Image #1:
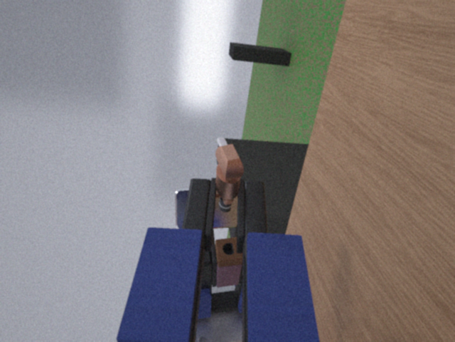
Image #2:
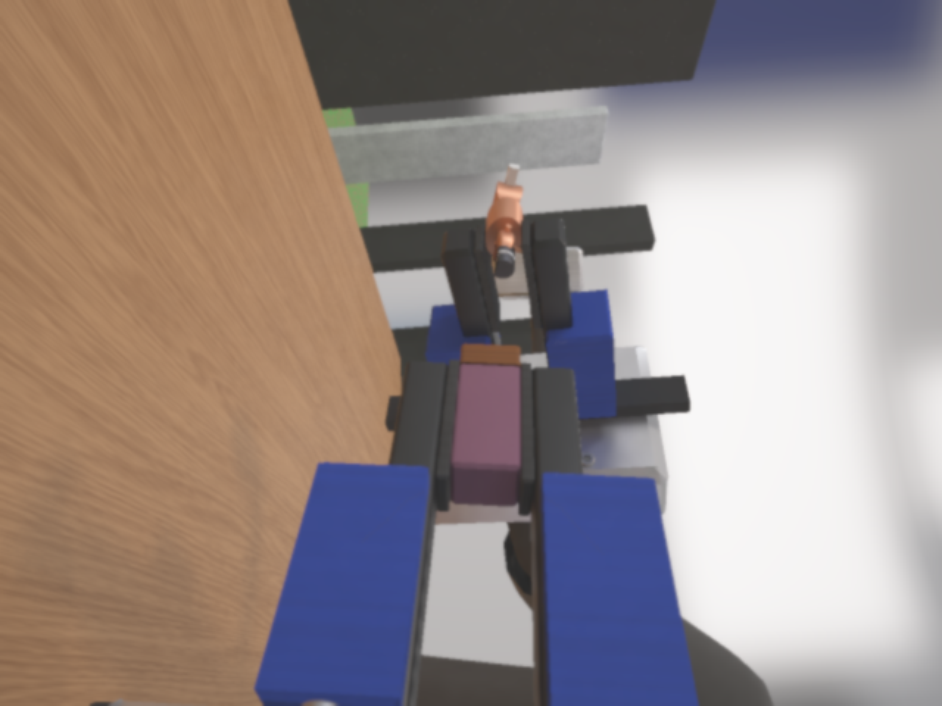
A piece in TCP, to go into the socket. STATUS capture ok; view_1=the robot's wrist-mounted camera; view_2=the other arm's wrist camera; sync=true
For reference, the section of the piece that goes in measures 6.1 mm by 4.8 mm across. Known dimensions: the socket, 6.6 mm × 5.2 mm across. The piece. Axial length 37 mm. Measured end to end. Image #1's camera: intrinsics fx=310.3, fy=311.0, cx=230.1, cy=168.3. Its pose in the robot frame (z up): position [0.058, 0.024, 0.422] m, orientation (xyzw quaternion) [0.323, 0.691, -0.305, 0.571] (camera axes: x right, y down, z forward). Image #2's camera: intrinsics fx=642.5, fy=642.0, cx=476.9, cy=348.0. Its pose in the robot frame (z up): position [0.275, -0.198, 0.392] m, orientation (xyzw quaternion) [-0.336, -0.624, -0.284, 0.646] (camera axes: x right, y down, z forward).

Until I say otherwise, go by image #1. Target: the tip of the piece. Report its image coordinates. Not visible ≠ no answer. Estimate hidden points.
[225, 207]
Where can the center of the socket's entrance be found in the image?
[229, 248]
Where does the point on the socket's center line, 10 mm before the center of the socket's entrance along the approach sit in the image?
[230, 239]
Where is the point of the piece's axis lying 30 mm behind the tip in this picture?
[229, 164]
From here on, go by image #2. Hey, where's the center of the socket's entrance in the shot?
[490, 365]
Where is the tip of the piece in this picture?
[502, 269]
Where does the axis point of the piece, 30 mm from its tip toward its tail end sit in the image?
[504, 209]
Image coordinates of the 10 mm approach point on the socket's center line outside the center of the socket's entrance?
[491, 336]
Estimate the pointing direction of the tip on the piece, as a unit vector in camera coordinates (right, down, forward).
[-0.05, 0.67, -0.74]
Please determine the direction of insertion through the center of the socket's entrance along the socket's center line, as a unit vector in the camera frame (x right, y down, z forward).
[-0.05, 0.67, -0.74]
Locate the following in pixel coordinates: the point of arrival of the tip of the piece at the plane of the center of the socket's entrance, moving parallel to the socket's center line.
[501, 341]
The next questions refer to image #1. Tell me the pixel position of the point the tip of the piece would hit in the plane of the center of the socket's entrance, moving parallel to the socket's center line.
[223, 237]
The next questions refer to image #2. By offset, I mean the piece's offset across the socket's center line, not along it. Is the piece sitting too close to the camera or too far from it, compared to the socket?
Too close
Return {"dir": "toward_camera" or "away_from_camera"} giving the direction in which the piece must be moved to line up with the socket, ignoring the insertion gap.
{"dir": "away_from_camera"}
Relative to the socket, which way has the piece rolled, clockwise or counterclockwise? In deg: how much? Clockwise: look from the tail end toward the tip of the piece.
counterclockwise, 10°
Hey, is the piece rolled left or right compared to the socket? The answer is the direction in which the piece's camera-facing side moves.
right
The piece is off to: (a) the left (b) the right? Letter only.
b
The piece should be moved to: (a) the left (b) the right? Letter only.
a
